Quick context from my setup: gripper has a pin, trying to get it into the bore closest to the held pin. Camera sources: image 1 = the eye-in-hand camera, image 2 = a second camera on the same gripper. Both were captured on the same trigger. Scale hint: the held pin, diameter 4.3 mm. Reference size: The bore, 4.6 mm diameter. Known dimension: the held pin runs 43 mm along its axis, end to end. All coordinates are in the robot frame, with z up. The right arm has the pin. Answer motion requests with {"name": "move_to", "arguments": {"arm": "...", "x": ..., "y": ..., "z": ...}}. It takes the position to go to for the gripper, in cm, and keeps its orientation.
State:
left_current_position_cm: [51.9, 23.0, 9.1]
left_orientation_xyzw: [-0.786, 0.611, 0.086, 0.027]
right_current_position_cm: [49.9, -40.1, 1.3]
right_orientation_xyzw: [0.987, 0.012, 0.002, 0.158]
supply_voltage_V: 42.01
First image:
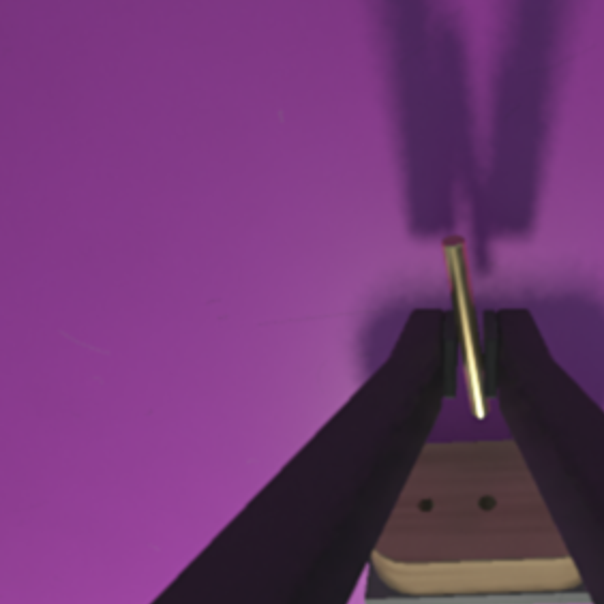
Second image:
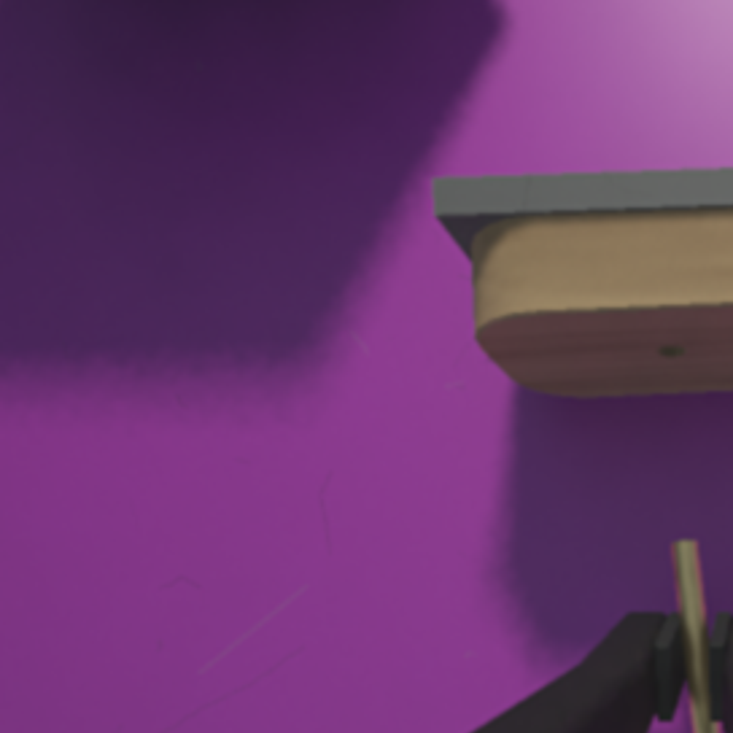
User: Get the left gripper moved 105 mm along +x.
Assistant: {"name": "move_to", "arguments": {"arm": "left", "x": 62.4, "y": 23.0, "z": 9.1}}
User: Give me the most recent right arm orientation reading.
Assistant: [0.987, 0.012, 0.002, 0.158]
